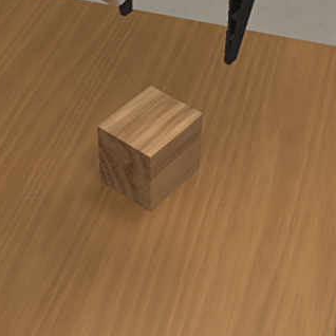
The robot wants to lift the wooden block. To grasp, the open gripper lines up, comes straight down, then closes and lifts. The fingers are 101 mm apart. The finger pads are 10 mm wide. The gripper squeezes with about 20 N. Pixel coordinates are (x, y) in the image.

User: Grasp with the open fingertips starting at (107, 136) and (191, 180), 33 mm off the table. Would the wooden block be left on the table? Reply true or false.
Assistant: false
